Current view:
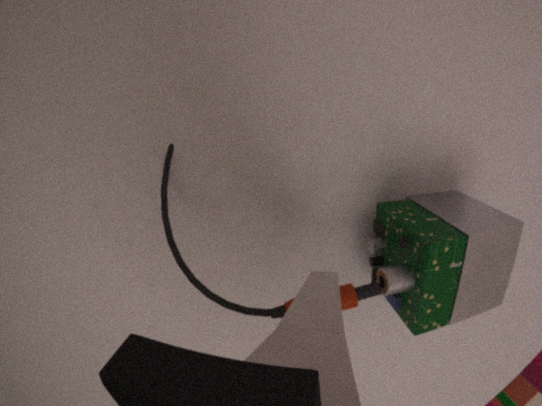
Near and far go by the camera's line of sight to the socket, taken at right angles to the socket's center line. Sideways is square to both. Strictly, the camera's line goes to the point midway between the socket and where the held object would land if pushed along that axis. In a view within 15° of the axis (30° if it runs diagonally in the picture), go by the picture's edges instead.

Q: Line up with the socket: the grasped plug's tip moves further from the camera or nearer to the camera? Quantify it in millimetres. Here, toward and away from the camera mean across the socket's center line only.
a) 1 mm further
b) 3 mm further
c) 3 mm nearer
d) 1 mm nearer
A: b
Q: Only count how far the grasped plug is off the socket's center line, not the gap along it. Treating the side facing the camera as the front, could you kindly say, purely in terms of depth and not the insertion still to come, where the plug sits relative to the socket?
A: In front of it
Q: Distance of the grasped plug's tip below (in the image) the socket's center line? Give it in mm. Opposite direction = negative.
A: 2
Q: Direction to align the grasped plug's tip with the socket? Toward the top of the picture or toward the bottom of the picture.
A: Up
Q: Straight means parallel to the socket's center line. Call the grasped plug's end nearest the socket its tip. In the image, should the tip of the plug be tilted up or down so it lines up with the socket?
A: down
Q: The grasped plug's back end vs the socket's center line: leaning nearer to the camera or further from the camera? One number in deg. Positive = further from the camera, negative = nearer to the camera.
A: 3
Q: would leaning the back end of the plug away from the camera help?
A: no
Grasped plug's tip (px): [379, 287]
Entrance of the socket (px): [382, 281]
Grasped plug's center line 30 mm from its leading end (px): [305, 306]
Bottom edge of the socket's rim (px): [383, 288]
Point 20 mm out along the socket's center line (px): [335, 290]
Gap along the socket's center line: 3 mm
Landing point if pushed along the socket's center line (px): [385, 286]
